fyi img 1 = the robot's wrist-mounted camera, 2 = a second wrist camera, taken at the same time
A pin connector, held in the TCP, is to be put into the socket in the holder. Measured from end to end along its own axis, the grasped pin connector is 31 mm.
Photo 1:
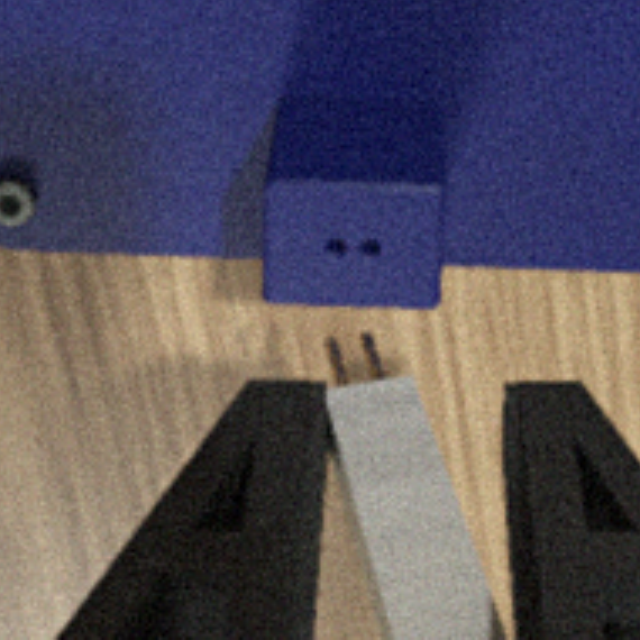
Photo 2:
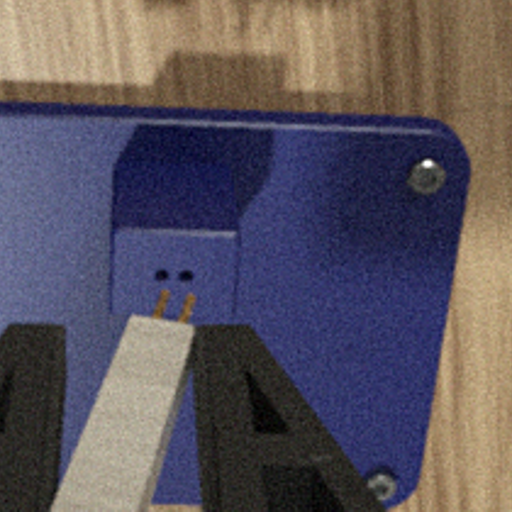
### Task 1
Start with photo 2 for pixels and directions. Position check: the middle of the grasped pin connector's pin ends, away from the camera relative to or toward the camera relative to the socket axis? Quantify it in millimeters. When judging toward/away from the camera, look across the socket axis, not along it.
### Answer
3 mm toward
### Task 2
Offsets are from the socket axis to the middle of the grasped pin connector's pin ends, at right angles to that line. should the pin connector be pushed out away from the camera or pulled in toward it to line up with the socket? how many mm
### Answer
pushed out away from the camera, 3 mm
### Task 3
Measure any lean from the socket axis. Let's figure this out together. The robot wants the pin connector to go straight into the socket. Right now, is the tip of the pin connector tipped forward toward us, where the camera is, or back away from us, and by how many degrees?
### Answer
Back away from us, 3.8 degrees.
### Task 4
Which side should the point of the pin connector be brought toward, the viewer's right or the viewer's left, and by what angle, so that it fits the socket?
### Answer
The viewer's left, 14.4°
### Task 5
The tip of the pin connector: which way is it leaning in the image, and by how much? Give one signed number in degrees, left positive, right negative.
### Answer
-14.4°
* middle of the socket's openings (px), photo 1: [352, 248]
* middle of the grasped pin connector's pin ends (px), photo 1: [348, 340]
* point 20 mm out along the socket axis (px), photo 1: [340, 439]
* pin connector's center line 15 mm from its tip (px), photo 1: [399, 501]
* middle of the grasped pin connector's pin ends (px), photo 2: [178, 296]
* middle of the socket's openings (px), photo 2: [174, 276]
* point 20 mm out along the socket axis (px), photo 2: [182, 422]
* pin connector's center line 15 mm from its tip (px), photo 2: [140, 400]
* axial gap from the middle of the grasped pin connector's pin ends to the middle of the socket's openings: 7 mm
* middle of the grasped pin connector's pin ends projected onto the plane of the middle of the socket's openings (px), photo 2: [175, 253]
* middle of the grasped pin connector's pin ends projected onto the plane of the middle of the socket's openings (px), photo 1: [351, 281]
